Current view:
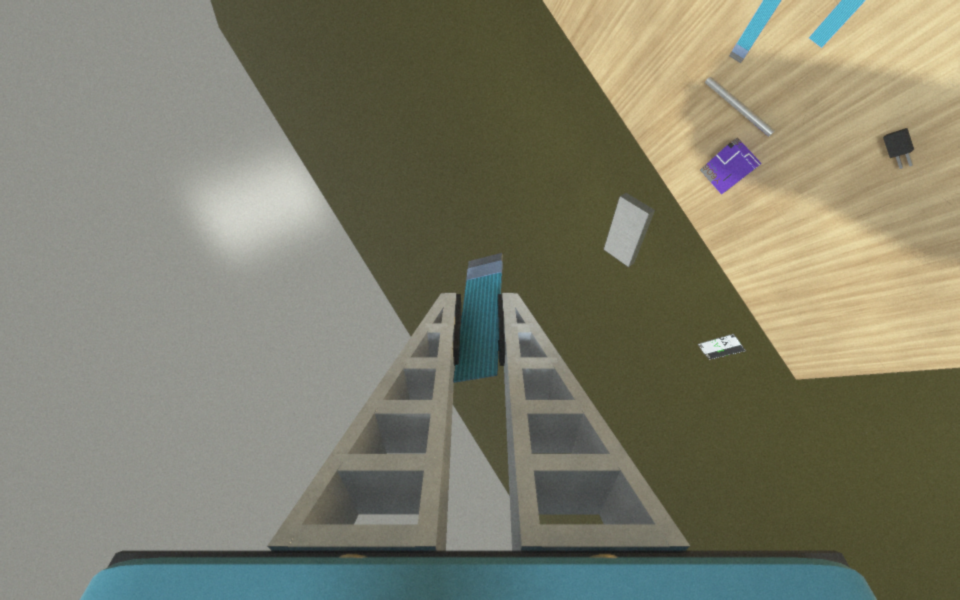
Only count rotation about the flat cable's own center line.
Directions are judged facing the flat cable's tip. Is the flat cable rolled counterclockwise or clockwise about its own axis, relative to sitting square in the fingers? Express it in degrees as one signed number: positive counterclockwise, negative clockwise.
-20
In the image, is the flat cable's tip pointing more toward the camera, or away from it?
Away
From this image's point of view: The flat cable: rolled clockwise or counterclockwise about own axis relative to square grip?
Counterclockwise
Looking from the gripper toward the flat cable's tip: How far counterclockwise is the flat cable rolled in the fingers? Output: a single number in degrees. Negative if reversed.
20
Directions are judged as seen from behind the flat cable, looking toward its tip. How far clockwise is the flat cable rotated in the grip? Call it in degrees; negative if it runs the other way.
-20
